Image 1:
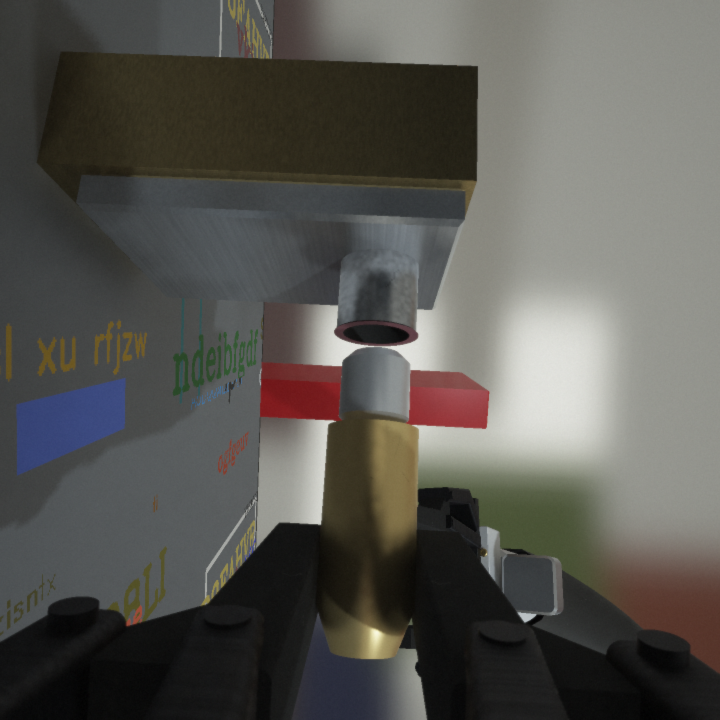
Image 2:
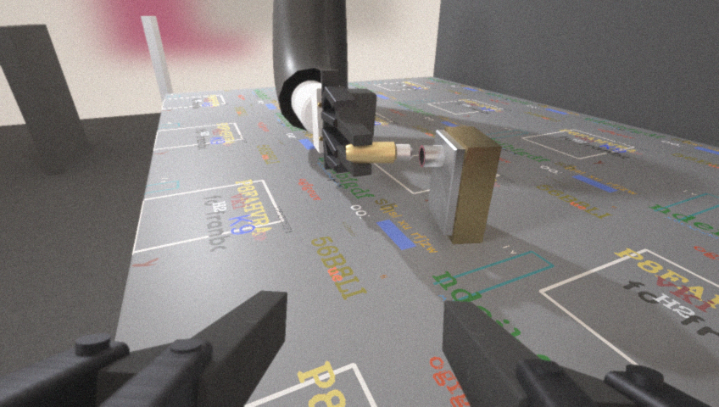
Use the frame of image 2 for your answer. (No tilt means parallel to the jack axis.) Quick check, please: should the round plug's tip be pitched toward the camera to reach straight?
No

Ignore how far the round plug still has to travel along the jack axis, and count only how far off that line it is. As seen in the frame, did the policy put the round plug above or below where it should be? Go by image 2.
Above

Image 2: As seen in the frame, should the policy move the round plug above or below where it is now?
Below

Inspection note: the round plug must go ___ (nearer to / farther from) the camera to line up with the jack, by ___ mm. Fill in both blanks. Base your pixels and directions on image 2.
Nearer to, 7.2 mm
